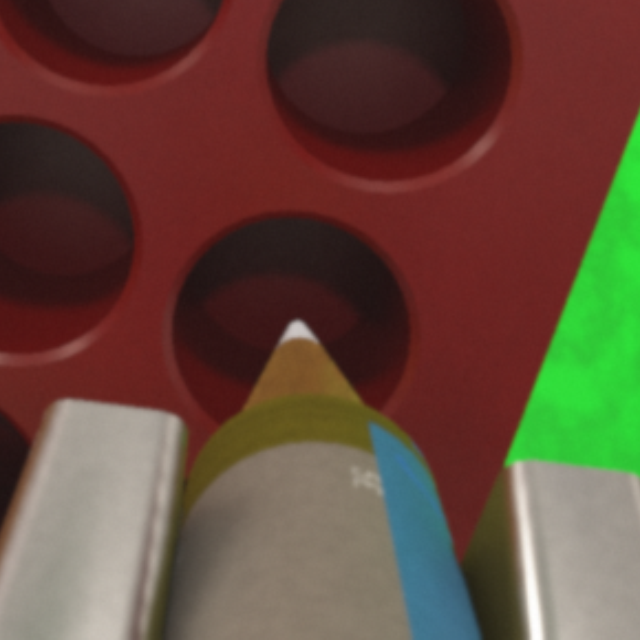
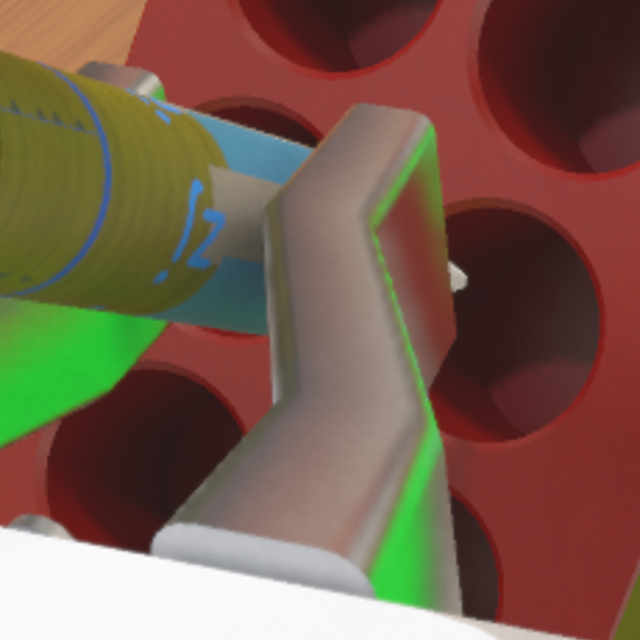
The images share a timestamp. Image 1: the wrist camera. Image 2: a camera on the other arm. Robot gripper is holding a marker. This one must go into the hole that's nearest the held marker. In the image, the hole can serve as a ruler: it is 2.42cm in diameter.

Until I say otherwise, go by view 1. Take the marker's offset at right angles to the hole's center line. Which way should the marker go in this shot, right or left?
It should go left.
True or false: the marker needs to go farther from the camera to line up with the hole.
True
